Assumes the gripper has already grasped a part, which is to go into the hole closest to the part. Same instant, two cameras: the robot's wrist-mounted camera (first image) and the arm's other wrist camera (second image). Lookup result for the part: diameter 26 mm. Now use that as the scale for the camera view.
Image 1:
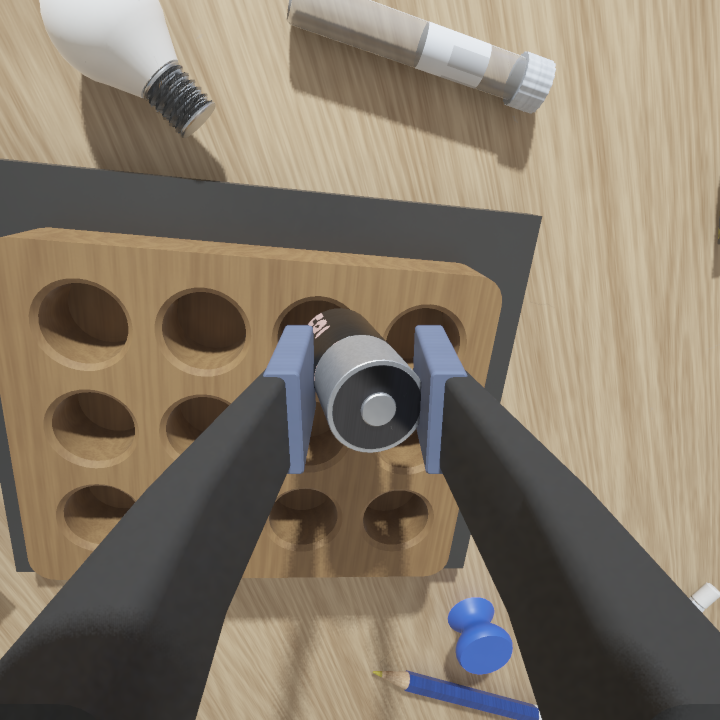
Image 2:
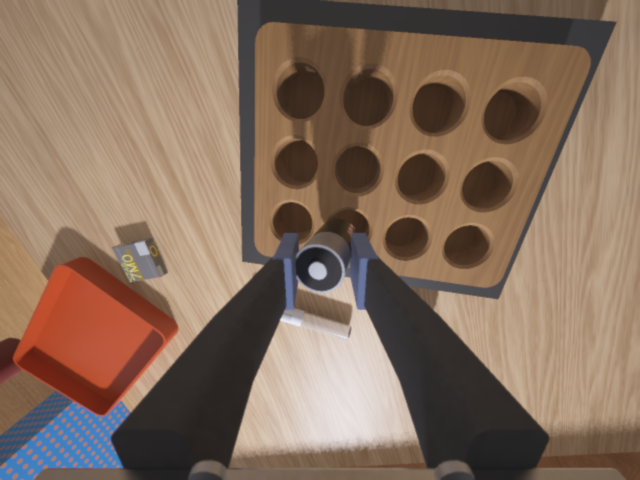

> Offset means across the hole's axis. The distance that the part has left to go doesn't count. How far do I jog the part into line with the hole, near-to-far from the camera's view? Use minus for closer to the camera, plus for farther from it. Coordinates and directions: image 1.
+1 mm
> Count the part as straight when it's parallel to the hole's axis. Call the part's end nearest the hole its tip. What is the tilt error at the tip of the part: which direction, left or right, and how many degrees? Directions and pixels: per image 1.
Left, 7°
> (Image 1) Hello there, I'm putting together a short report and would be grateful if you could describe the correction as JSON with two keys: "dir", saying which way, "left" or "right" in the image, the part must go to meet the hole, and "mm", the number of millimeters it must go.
{"dir": "left", "mm": 7}
